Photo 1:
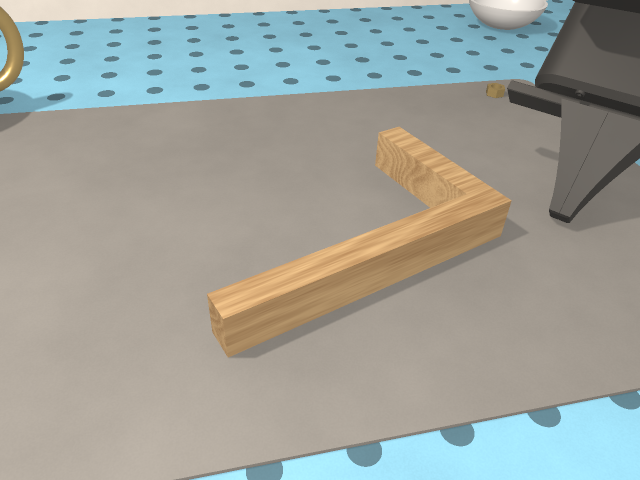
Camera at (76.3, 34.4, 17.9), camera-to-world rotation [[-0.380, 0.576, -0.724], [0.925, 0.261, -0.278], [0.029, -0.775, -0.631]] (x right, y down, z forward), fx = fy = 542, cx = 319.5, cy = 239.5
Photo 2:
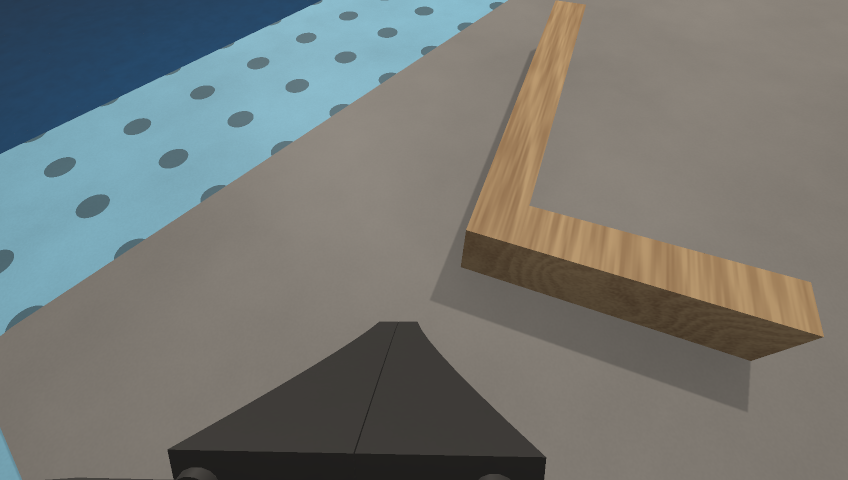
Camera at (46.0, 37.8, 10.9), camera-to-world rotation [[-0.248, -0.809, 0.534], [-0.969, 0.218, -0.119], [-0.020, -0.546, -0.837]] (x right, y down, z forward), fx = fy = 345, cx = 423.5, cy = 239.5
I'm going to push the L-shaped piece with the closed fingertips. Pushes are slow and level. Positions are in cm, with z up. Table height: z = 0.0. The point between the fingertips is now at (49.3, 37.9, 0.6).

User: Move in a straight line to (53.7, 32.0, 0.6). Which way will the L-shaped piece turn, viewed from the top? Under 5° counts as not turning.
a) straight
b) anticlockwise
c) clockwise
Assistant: a

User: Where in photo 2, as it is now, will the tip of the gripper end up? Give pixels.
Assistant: (525, 191)
